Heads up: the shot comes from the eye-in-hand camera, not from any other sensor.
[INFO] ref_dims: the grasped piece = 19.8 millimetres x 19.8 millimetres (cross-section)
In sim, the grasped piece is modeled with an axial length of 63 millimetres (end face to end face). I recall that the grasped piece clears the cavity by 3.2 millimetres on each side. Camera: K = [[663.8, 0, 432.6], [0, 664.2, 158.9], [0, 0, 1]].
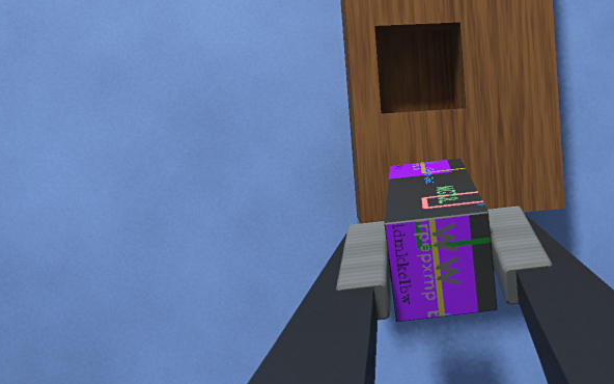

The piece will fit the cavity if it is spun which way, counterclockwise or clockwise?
clockwise
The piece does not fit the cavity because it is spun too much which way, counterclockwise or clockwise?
counterclockwise
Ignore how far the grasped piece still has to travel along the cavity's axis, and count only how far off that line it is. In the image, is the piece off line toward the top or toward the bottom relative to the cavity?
Toward the bottom
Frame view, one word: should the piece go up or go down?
up
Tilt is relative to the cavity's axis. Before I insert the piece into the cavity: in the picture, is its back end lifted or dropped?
Dropped
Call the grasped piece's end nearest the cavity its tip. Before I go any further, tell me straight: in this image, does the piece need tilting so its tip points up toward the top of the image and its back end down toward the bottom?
No
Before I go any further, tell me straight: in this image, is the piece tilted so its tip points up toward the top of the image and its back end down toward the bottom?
Yes
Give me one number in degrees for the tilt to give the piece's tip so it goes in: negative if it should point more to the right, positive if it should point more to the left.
+8°
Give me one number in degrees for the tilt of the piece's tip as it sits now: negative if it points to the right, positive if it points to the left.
-8°
